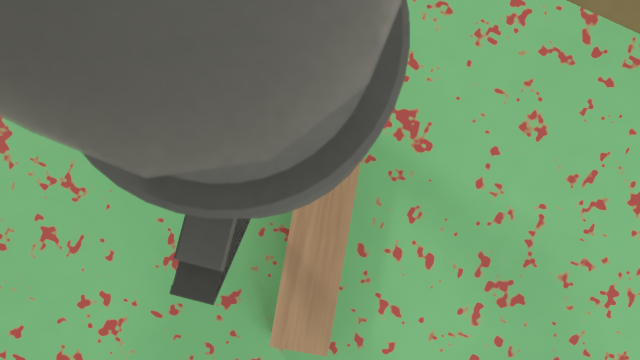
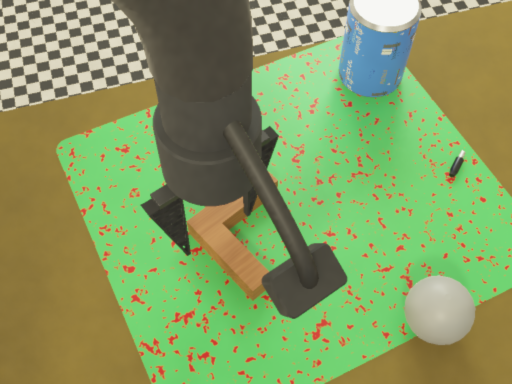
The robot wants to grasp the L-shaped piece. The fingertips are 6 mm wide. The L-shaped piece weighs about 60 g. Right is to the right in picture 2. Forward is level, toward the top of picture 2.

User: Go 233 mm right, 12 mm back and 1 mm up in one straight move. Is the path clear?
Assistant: Yes
